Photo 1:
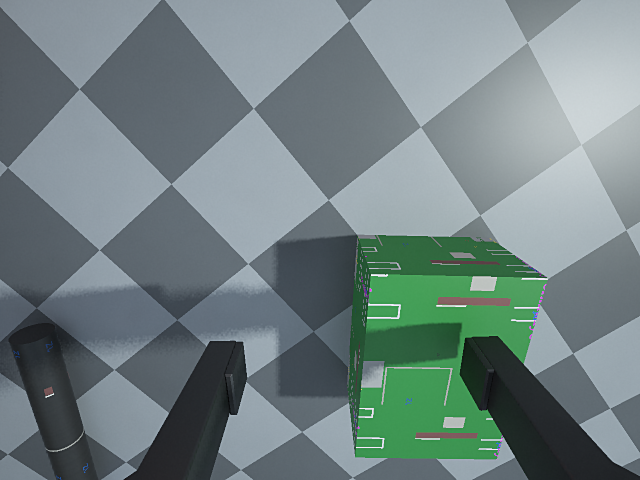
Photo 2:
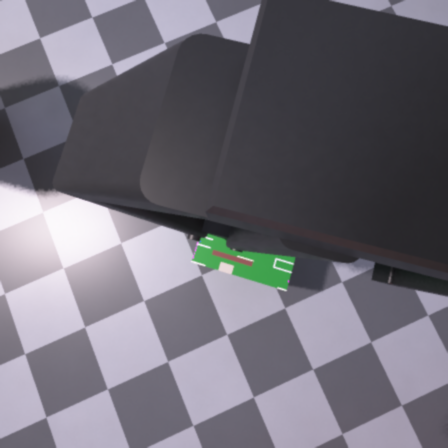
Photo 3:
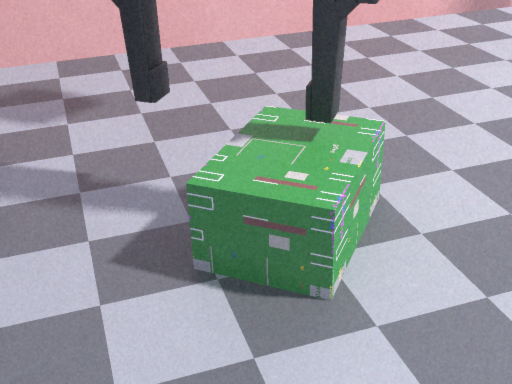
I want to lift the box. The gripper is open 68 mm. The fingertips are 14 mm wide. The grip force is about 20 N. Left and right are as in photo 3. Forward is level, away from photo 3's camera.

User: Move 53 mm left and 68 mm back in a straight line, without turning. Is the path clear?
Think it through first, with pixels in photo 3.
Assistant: Path of the gripper's tip: (233, 105) to (73, 184)
Height above the table: 48 mm to 48 mm
Nothing is in the way.
Answer: Yes.
